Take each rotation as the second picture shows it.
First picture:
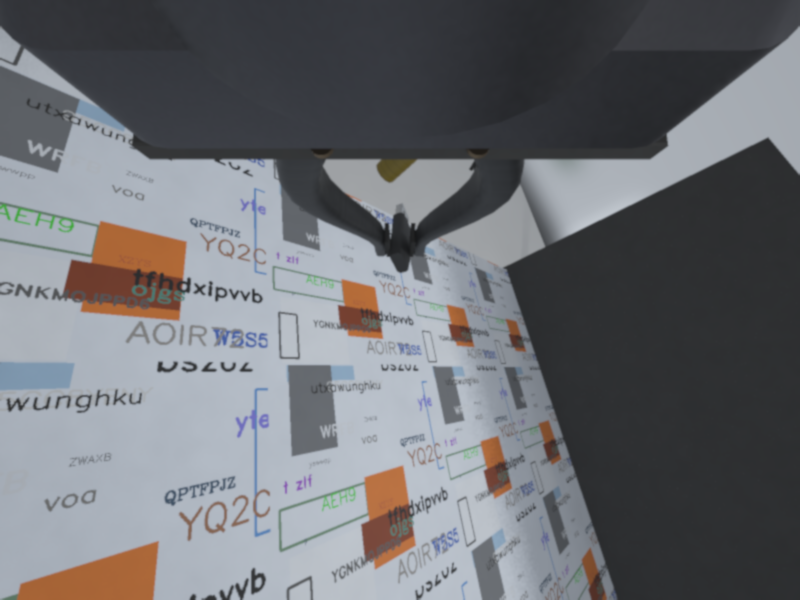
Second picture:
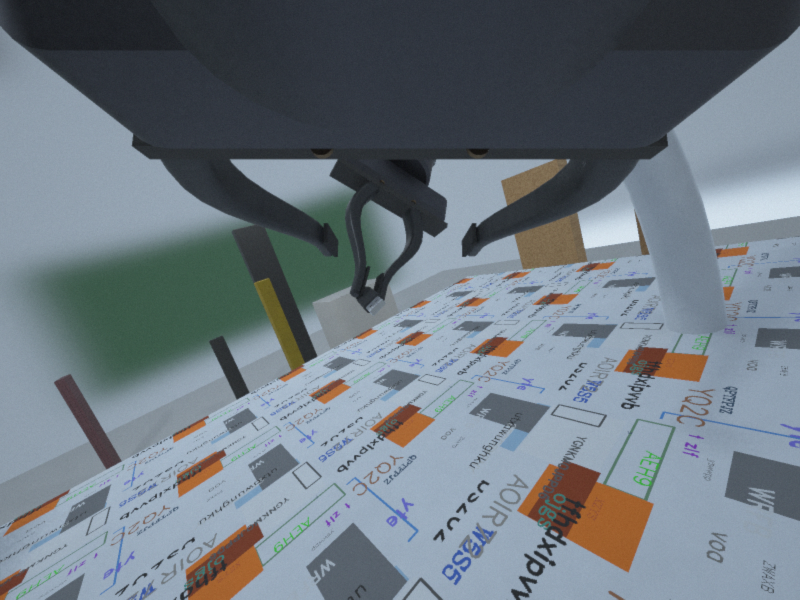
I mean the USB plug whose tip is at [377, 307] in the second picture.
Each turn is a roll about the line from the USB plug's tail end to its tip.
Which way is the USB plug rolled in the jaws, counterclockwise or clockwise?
clockwise

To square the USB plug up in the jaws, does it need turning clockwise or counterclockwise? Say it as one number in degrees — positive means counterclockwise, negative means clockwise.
+21.1
